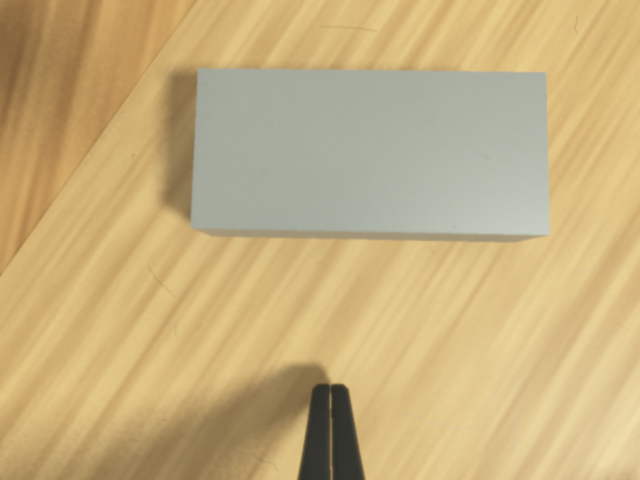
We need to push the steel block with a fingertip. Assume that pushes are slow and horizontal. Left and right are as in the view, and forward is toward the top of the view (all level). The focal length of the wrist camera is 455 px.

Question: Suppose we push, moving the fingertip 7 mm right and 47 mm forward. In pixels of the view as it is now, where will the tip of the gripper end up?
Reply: (360, 184)

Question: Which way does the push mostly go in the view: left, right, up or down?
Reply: up

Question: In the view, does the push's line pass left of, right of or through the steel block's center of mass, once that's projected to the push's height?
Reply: Through it

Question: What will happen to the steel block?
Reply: It slides along with almost no turn.

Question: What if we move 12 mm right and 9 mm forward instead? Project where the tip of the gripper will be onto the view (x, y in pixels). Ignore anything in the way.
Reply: (384, 352)

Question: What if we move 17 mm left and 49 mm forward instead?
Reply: (258, 175)
